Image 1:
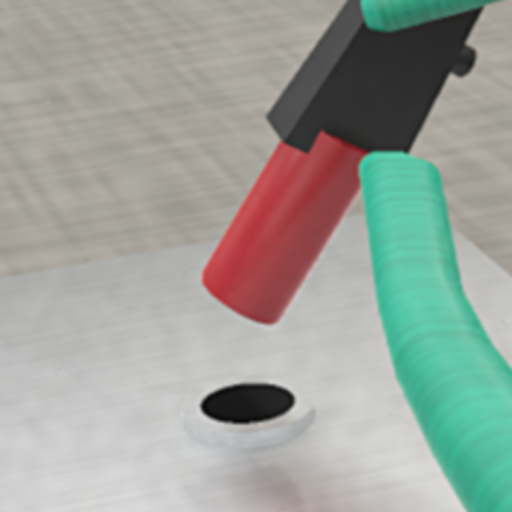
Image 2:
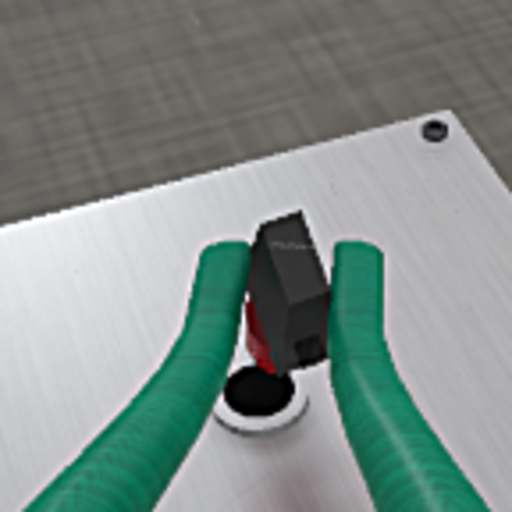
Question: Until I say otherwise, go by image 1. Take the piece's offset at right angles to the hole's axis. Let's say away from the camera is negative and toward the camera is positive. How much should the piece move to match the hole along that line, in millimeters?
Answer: +3.9 mm
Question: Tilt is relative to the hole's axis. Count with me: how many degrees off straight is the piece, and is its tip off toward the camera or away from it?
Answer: 2 degrees, toward the camera.
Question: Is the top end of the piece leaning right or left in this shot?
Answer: Right.
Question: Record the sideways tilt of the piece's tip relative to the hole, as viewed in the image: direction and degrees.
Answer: Left, 34°
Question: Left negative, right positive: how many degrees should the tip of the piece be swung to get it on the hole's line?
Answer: 34°
